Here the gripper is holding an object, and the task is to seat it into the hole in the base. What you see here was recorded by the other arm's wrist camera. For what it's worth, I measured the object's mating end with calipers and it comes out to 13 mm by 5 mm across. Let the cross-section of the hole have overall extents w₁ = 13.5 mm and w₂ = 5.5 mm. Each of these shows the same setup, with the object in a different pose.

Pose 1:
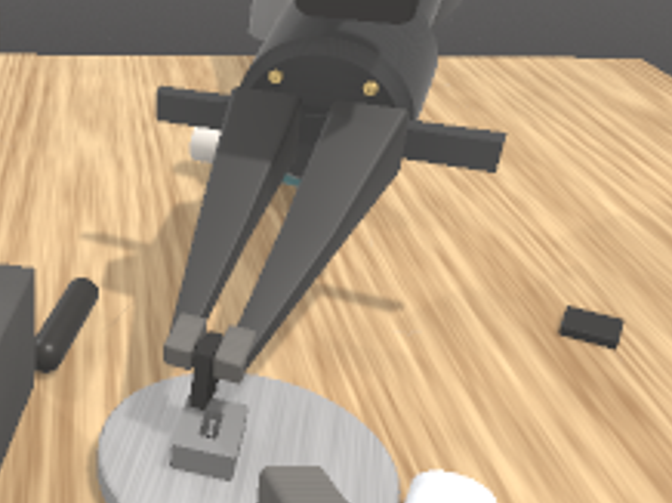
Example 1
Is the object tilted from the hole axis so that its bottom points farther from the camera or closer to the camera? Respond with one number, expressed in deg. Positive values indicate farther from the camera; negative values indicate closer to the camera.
-2
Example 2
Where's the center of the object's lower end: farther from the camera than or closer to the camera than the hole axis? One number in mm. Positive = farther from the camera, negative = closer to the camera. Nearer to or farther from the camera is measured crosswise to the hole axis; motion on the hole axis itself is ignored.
+11.1
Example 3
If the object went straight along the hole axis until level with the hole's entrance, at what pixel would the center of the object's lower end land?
(202, 400)
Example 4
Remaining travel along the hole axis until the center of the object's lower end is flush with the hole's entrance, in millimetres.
1.0 mm

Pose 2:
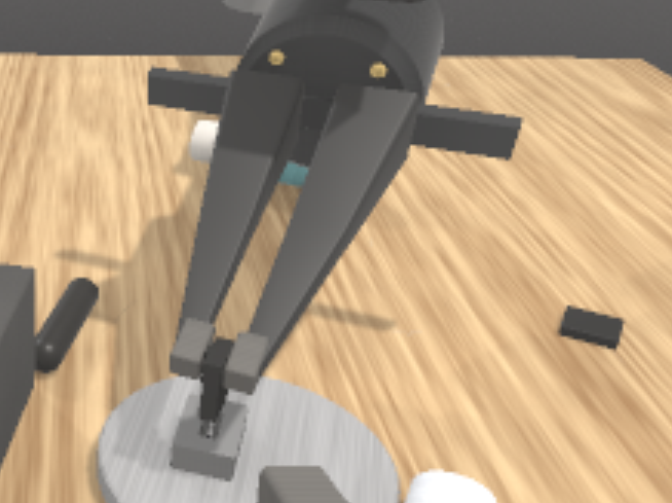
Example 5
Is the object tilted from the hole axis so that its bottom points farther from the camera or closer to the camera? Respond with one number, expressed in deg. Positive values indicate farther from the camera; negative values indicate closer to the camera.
+1
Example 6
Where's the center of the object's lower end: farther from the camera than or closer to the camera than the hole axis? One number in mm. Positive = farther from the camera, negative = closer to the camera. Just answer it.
-5.4
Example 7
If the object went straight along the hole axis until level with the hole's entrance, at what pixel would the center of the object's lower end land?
(209, 435)
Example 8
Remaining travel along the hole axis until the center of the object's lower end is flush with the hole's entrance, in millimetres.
10.1 mm

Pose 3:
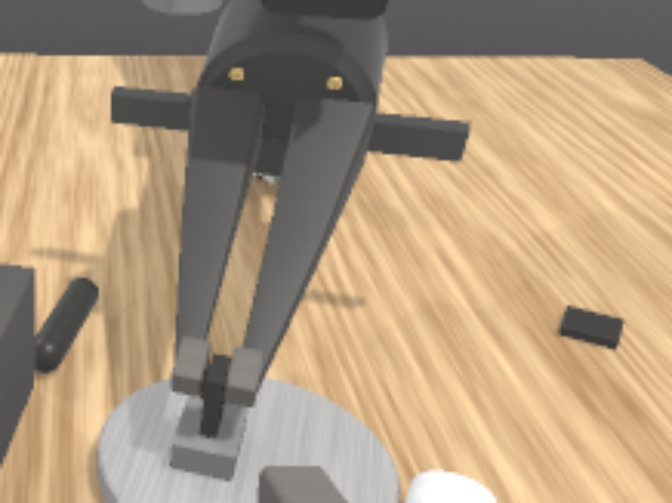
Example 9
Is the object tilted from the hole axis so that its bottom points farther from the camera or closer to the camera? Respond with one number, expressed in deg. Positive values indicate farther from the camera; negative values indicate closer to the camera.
0
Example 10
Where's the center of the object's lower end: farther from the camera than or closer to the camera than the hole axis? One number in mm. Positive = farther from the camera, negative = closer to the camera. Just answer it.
0.0
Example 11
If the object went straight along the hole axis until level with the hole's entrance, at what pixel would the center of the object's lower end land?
(211, 424)
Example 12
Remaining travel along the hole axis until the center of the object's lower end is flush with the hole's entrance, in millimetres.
0.6 mm

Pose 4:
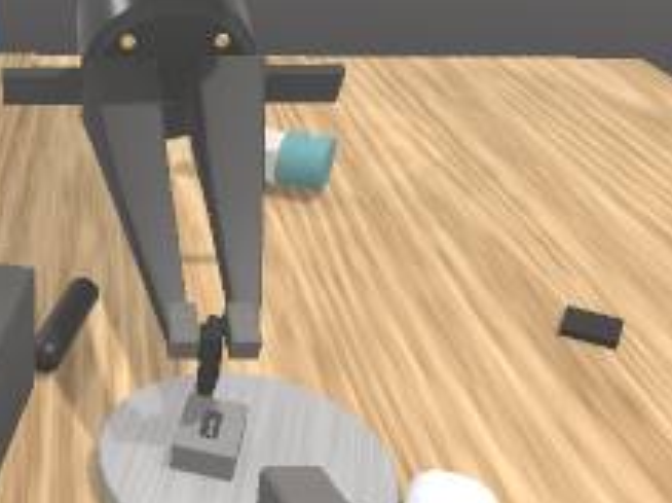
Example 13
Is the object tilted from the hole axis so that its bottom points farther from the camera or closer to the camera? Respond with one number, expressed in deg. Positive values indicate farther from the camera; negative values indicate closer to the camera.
-2
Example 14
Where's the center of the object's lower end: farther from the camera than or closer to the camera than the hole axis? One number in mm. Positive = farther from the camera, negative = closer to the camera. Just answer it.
+4.5
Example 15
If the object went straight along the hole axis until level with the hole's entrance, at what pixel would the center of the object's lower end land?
(203, 413)
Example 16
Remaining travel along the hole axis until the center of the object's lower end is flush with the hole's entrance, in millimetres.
11.0 mm

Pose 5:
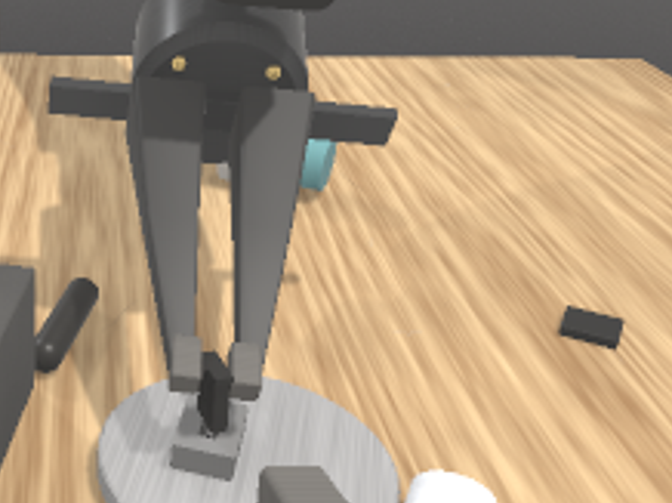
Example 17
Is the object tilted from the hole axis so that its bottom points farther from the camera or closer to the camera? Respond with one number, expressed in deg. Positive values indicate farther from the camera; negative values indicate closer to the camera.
-1
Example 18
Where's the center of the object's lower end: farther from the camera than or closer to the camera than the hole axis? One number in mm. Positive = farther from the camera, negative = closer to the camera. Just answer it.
+0.2
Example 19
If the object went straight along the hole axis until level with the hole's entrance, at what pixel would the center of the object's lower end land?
(211, 423)
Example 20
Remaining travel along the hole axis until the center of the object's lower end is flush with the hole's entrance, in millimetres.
1.3 mm

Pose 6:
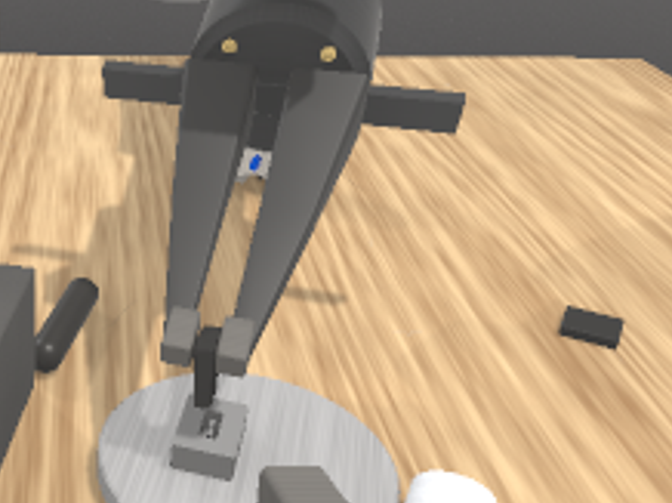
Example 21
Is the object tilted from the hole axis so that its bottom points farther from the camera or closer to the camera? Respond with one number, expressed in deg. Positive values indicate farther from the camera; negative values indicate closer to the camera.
-3
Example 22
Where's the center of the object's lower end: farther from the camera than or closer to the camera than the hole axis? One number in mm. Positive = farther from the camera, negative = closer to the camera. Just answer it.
-0.9
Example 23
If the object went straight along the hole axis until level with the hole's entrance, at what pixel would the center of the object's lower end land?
(202, 424)
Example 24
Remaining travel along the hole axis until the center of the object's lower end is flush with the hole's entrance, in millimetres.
10.5 mm

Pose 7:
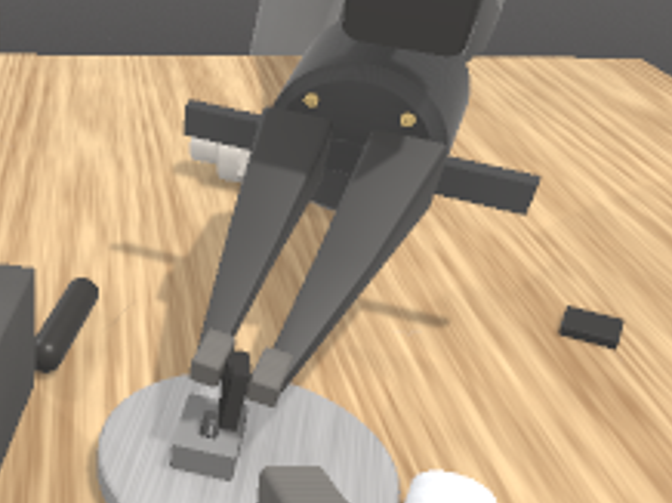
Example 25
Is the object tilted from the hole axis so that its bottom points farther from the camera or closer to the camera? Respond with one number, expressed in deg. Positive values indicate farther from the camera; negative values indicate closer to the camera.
-5
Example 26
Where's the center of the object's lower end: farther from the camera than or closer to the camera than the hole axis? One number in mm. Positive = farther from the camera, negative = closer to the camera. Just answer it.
+2.8
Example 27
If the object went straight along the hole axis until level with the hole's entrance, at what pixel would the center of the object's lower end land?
(226, 420)
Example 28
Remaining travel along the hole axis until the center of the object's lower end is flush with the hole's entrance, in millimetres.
0.8 mm

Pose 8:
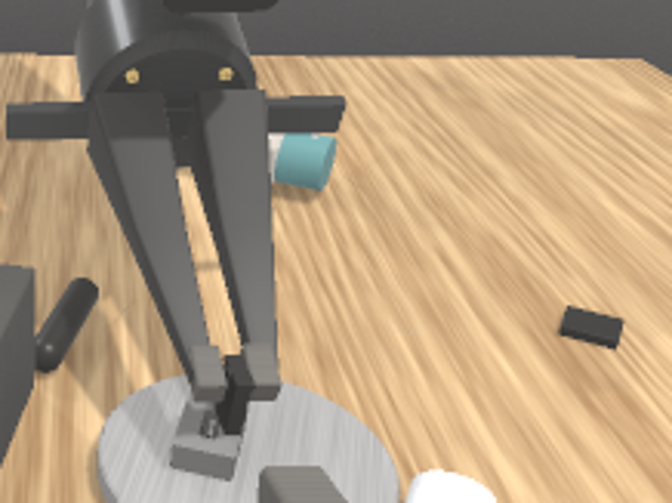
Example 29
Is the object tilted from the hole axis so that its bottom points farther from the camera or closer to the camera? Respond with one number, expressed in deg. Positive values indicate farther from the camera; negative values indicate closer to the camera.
+3
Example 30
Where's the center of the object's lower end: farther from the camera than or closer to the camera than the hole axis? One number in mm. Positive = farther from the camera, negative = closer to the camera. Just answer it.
+1.8
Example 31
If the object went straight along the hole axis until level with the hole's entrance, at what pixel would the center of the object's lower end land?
(226, 422)
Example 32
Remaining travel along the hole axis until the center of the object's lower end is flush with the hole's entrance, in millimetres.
0.7 mm
